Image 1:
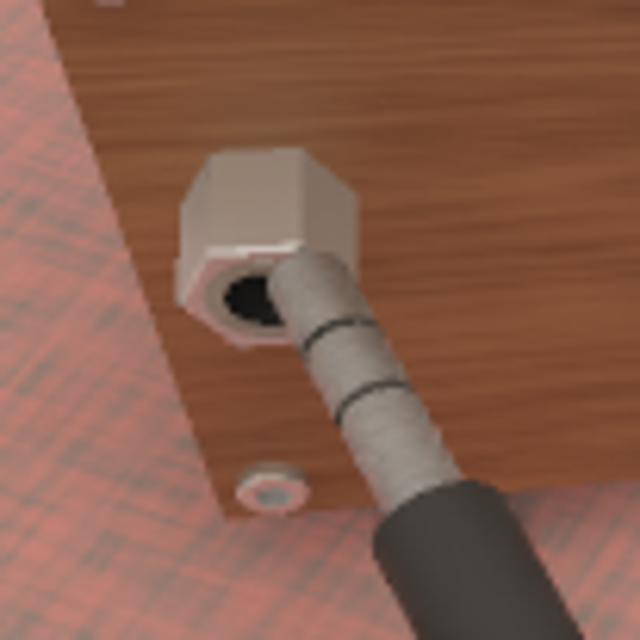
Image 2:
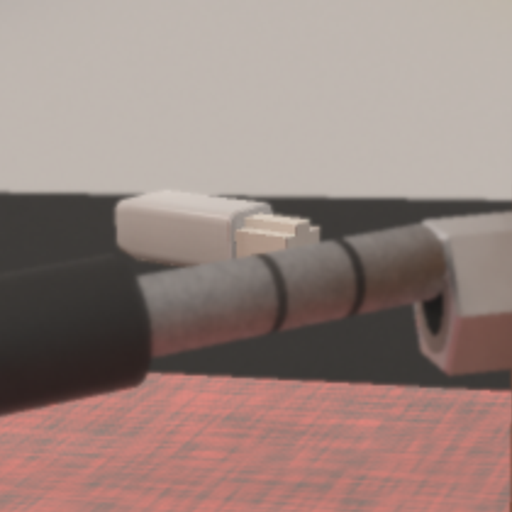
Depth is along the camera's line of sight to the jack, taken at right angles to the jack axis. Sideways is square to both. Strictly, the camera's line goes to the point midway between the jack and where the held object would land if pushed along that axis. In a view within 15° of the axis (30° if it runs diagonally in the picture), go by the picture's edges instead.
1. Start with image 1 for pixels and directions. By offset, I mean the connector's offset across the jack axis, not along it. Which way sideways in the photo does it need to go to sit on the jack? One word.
left
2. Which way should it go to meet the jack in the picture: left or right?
Left
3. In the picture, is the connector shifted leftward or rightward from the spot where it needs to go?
It's shifted rightward.
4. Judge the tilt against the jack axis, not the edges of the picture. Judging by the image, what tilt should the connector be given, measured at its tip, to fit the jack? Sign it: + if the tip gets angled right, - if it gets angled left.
19°
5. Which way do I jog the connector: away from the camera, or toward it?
away
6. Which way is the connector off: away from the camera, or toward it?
toward
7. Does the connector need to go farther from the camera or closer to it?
Farther from the camera, by 4.7 mm.
